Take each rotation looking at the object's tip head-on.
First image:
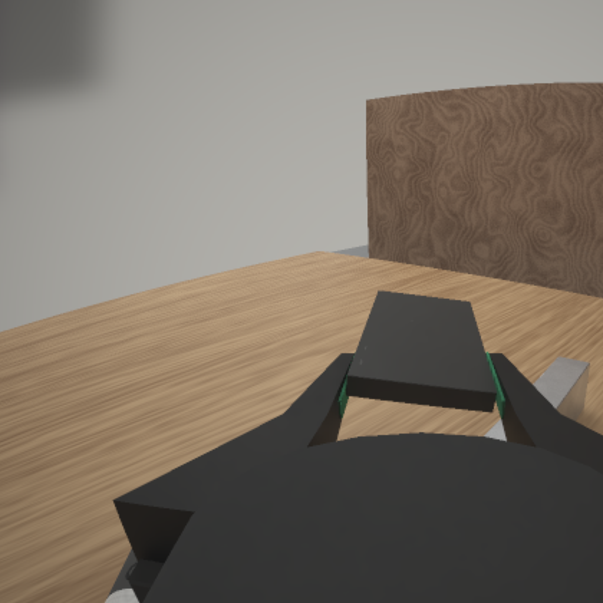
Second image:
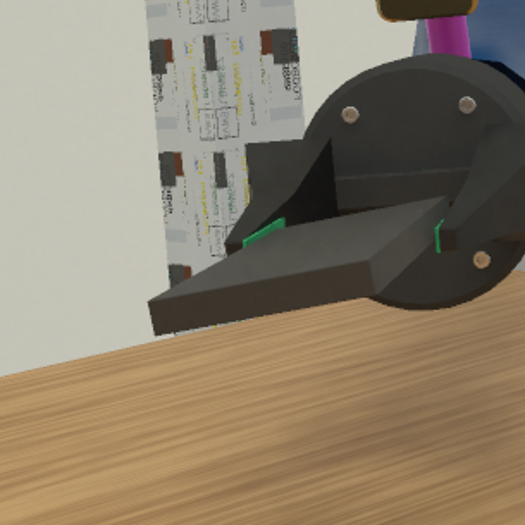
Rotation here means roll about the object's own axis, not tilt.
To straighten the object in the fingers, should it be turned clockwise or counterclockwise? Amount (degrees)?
Clockwise, 7.1°
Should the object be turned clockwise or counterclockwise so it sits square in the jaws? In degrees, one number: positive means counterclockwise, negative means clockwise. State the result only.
-7.1
